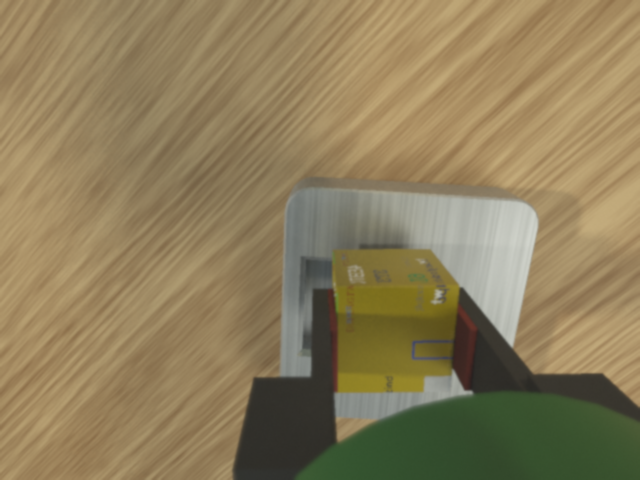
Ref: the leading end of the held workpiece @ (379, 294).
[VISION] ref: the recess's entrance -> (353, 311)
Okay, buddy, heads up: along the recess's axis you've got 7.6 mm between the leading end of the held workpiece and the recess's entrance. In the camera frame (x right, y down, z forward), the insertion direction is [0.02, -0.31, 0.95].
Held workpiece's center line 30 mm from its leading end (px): (393, 335)
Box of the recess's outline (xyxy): [301, 261, 409, 357]
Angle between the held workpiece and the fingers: 0°
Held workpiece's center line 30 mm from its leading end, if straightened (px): (391, 338)

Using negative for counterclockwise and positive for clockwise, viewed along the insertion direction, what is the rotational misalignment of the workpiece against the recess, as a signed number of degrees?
-4°

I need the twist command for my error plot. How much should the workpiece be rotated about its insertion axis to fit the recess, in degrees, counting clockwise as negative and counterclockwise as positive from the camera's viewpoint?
-4°

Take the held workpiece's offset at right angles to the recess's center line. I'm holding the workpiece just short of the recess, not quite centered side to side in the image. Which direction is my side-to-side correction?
Leftward.

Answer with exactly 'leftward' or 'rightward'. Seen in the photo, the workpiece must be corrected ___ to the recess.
leftward

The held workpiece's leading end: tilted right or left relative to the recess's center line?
Left

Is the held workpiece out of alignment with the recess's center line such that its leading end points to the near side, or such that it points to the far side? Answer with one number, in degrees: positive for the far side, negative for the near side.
1

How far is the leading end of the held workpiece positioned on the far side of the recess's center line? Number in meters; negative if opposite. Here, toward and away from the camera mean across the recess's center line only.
-0.0085

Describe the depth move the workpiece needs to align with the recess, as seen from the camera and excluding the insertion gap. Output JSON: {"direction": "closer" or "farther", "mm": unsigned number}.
{"direction": "farther", "mm": 8.5}
